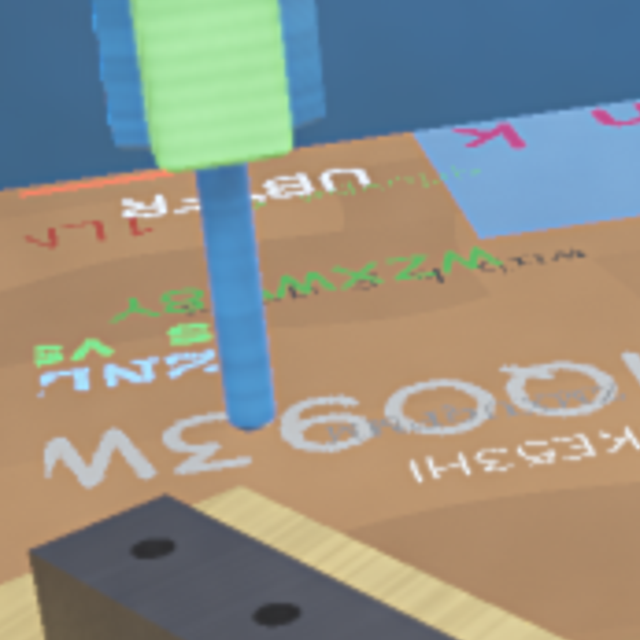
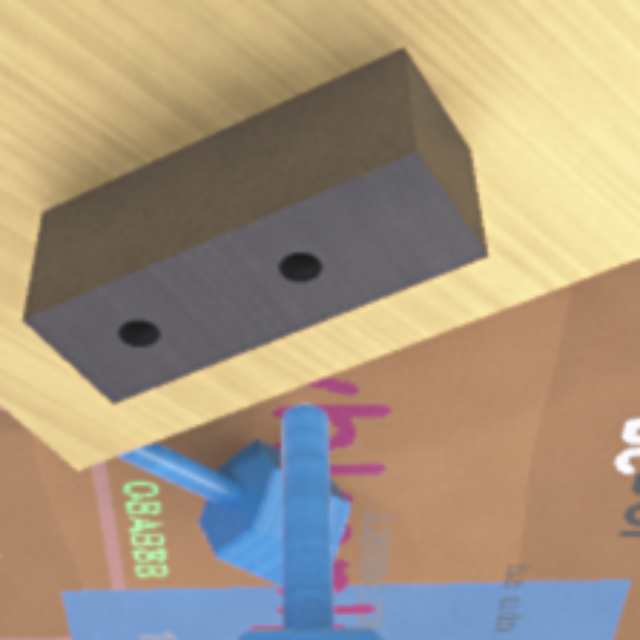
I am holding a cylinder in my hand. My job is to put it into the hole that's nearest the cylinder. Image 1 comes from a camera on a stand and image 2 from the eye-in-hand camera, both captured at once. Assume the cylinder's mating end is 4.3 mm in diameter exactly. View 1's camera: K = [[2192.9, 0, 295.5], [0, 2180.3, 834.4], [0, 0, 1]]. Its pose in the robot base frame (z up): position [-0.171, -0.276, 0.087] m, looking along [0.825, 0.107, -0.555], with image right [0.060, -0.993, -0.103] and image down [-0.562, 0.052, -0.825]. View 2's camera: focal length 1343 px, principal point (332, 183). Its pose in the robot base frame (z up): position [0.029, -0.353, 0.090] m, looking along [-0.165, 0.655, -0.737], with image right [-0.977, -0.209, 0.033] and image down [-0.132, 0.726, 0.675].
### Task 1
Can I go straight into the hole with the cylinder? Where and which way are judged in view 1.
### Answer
Yes. It's lined up and straight, so guide it straight in.
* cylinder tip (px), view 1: (252, 424)
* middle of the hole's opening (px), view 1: (276, 614)
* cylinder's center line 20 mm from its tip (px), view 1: (225, 200)
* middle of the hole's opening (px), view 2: (300, 267)
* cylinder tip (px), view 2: (304, 412)
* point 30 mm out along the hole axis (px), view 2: (305, 511)
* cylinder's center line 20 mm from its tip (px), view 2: (308, 604)
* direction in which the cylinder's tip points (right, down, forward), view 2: [-0.03, -0.67, 0.74]
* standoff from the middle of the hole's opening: 19.0 mm
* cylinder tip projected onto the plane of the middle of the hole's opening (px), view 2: (301, 267)
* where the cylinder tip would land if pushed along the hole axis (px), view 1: (276, 615)
